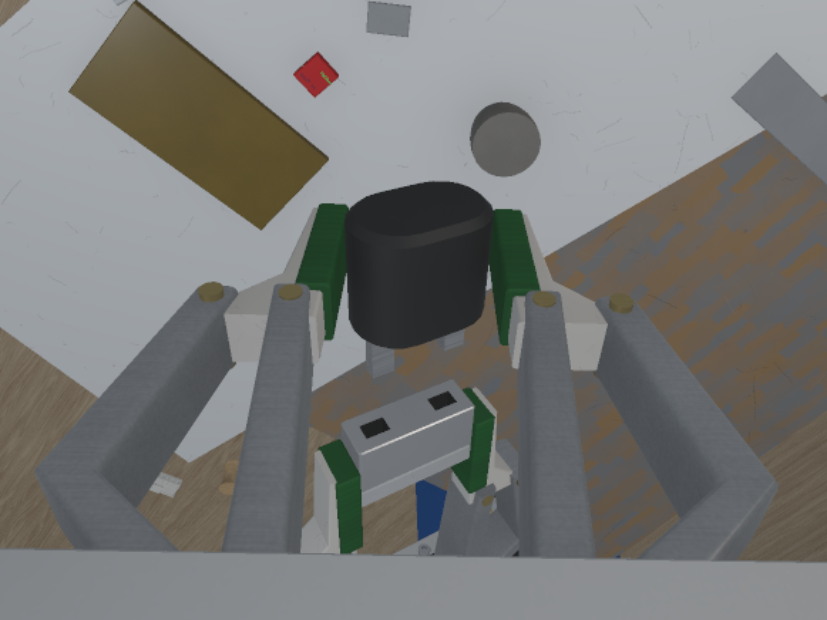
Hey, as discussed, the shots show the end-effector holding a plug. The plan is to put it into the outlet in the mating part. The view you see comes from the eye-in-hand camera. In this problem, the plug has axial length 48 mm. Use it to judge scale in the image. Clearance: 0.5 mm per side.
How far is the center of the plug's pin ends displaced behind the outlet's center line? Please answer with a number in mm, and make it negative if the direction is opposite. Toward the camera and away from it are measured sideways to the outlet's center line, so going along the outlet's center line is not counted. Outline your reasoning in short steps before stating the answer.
Tip at (416, 357), outlet at (409, 413)
Gap along the axis ≈ 19.6 mm
Pushed straight in, it lands at (414, 407)
Its miss has a component of 6.5 px away from the viewer
Scale that way ≈ 2.61 px/mm
Offset = 6.5 / 2.61 = 2.5 mm
=> 2.5
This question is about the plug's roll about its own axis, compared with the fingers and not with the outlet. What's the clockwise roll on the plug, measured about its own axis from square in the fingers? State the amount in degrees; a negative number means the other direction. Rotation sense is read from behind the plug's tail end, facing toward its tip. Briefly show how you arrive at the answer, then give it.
Across its tip, its midline runs from (369, 374) to (459, 341)
Square in the fingers, that would run from (364, 356) to (467, 358)
So it's rolled about 30° anticlockwise
=> -30
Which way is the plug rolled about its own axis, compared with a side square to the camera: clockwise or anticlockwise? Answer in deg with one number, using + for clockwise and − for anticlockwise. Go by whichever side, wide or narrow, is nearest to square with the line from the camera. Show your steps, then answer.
Across its tip, its midline runs from (369, 374) to (459, 341)
Square to the camera, that would run from (364, 356) to (467, 358)
So it's rolled about 30° anticlockwise
=> -30
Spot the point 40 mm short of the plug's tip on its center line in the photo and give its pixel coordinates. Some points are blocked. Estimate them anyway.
(419, 234)
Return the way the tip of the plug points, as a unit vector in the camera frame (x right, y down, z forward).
[-0.04, 0.84, 0.54]
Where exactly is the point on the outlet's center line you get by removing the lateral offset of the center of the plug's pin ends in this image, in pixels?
(410, 363)
